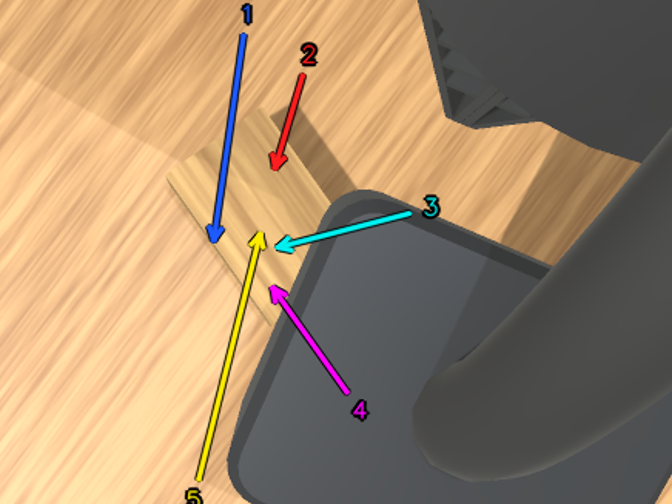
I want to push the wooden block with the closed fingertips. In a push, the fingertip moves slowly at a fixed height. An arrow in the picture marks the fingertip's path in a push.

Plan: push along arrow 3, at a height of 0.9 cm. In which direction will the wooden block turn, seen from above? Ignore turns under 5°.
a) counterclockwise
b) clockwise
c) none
b
